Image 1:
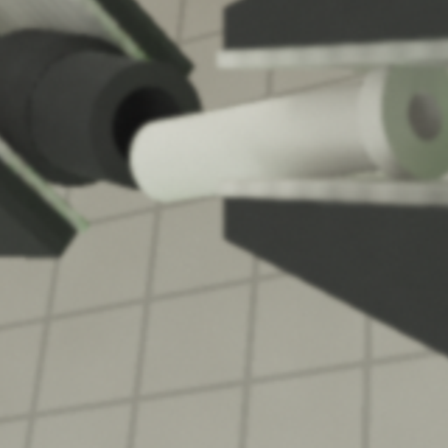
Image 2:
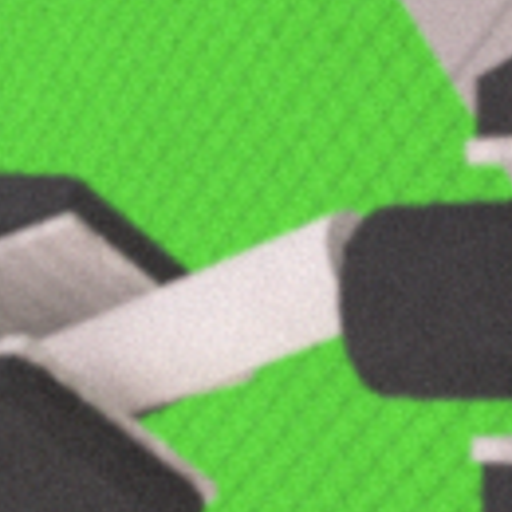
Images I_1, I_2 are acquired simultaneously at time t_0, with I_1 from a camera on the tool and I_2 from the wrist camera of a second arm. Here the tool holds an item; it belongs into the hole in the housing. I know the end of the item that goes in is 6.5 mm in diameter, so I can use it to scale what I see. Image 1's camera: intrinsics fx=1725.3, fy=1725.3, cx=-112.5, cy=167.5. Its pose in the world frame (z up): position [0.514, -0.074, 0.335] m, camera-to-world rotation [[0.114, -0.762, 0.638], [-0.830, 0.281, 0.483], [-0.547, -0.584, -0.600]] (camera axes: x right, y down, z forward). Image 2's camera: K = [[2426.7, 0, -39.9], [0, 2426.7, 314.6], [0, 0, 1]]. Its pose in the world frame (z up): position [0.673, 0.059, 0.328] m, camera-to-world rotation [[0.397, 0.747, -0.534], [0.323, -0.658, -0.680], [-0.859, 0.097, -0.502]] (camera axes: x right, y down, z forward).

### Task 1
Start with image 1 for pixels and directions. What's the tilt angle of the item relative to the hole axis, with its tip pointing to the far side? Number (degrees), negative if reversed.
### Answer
-8

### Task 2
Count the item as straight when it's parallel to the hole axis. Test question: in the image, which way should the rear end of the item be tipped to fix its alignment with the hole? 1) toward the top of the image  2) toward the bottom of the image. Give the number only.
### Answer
2

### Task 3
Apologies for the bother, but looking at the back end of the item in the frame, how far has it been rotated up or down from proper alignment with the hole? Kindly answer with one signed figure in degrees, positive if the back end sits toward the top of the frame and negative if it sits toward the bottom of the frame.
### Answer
+15°
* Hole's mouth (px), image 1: (147, 126)
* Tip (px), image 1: (162, 162)
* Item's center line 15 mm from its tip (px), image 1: (296, 138)
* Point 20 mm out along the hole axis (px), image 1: (285, 155)
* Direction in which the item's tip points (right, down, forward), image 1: [-0.53, 0.11, 0.84]
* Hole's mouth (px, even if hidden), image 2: (393, 302)
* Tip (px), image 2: (362, 263)
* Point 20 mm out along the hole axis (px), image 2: (114, 306)
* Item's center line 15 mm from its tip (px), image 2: (166, 344)
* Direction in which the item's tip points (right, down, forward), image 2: [0.68, -0.31, -0.66]
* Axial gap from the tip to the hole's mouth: 3 mm
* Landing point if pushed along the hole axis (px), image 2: (406, 262)
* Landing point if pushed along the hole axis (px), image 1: (144, 157)
